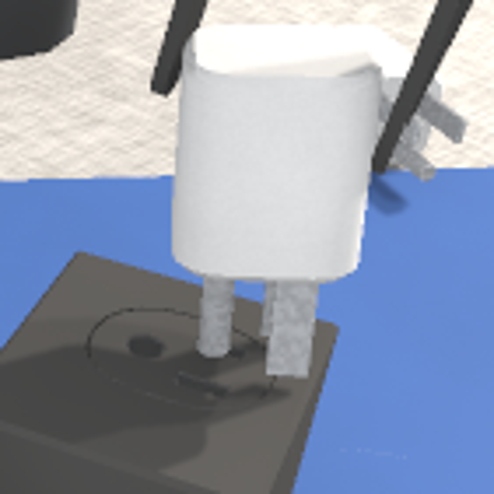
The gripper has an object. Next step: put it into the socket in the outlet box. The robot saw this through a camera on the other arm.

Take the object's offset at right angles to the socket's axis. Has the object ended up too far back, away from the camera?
Yes

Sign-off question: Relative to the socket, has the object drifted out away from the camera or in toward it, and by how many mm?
Out away from the camera, 3.9 mm

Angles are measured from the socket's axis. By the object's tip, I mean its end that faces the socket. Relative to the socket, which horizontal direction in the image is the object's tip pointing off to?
Right

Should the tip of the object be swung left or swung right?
It should be swung left.

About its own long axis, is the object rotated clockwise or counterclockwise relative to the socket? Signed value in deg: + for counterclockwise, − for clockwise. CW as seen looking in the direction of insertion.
16

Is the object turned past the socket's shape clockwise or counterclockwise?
counterclockwise
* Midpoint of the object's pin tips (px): [250, 353]
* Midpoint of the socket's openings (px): [180, 356]
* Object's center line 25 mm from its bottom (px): [264, 212]
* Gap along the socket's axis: 1.1 mm
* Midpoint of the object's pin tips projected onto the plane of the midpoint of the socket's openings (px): [249, 359]
